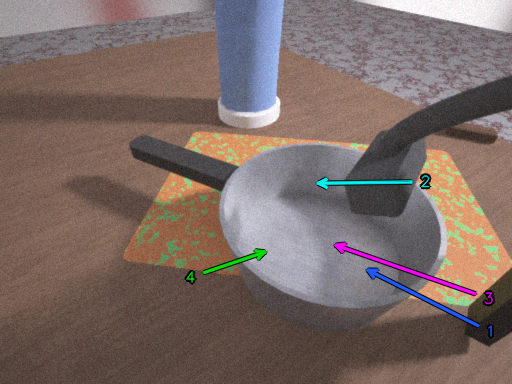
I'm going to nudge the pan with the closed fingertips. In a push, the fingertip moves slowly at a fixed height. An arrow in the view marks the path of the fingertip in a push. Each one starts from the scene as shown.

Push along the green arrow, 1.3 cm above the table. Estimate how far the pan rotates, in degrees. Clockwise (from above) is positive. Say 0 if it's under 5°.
0

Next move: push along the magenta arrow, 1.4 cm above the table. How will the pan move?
It slides along with almost no turn.

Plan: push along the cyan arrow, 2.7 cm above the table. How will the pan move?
It slides, and turns counterclockwise by about 25° (seen from above).
